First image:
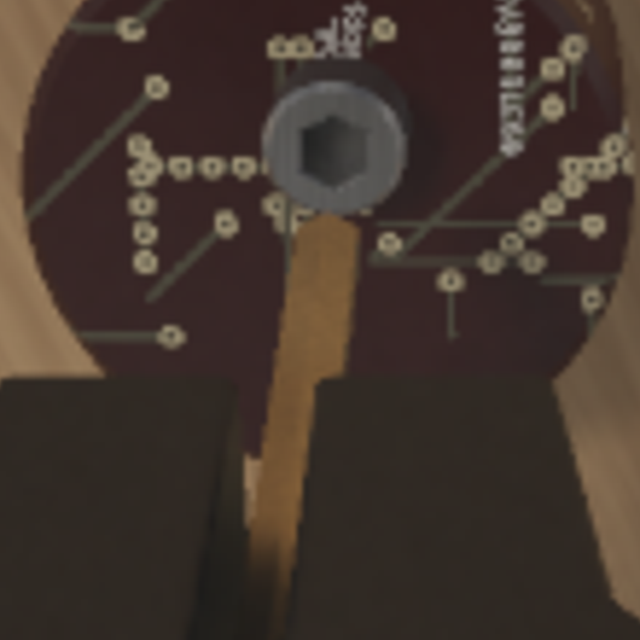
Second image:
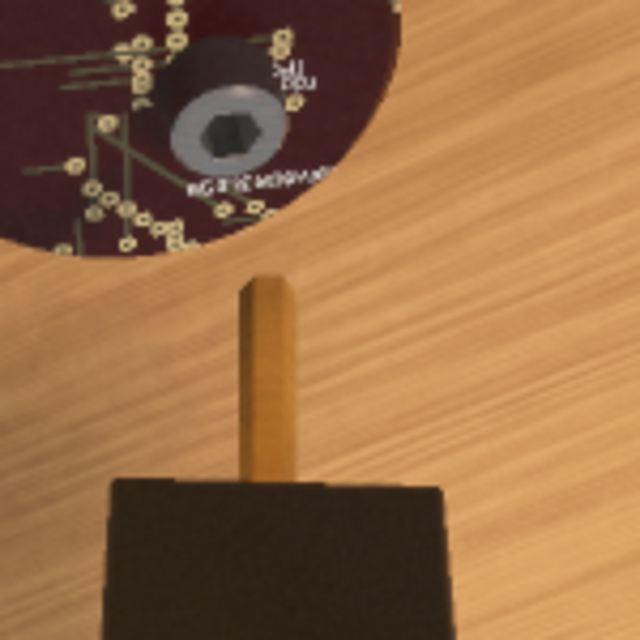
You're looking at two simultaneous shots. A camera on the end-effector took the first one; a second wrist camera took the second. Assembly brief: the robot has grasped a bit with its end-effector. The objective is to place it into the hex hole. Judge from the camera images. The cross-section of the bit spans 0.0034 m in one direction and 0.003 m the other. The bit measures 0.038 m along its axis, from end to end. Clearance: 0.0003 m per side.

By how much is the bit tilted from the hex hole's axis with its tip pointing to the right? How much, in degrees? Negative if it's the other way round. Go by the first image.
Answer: -3
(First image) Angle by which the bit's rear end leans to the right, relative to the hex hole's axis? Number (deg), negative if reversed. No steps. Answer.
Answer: 3
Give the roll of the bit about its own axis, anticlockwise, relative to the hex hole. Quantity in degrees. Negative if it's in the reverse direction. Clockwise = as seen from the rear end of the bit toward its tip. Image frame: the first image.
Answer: 0
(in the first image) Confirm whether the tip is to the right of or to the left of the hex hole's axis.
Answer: right
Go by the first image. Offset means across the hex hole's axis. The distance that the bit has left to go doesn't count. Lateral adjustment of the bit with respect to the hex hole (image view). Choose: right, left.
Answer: Left
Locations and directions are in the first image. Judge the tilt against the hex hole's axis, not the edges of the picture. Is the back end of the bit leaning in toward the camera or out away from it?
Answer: away
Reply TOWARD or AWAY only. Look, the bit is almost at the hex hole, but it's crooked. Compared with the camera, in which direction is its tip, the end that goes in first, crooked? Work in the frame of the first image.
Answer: TOWARD
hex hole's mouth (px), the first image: (333, 152)
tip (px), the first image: (328, 239)
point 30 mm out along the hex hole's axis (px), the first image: (275, 394)
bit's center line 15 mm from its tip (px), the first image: (303, 428)
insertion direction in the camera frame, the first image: [0.00, -0.35, 0.94]
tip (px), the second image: (267, 288)
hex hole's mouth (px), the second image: (230, 137)
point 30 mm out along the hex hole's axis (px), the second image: (329, 508)
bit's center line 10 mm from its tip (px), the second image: (267, 416)
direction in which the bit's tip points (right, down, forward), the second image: [0.00, -0.86, 0.52]
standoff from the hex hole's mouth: 1.24 cm
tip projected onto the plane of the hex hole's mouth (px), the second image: (229, 146)
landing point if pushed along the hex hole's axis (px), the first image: (347, 153)
